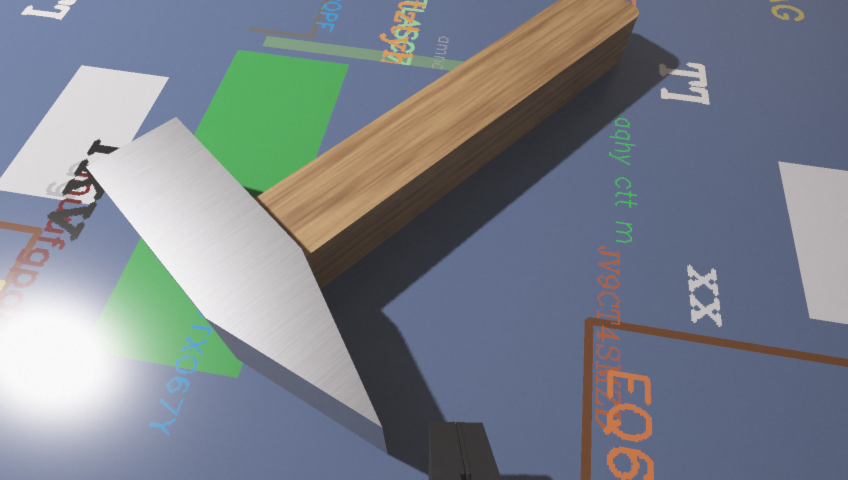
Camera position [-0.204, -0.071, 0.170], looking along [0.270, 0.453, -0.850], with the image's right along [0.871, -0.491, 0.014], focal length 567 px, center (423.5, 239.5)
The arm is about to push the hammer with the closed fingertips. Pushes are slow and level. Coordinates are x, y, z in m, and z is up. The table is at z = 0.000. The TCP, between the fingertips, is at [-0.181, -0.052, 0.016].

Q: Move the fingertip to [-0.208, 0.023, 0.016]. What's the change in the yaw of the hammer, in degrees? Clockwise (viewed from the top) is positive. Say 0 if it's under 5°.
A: 25

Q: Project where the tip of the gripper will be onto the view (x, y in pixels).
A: [252, 280]

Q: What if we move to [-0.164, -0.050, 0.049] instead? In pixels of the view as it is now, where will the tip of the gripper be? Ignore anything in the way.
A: [528, 383]

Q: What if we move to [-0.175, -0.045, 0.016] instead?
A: [460, 426]
